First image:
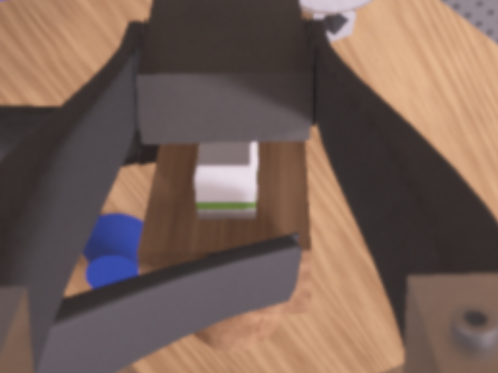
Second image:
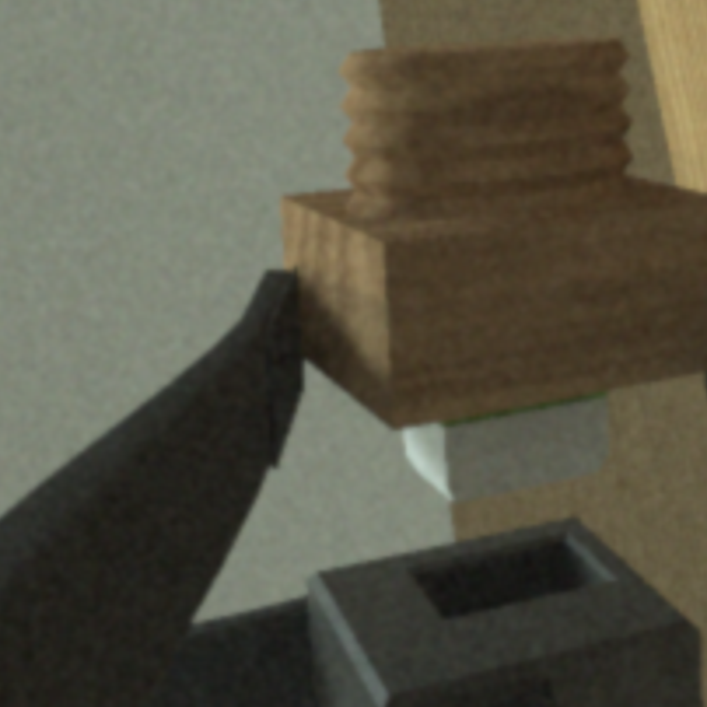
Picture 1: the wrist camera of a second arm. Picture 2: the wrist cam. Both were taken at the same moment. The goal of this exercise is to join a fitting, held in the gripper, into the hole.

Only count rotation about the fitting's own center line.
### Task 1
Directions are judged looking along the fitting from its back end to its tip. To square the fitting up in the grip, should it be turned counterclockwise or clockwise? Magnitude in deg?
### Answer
24.3 degrees clockwise
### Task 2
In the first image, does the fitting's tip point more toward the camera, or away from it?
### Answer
Toward
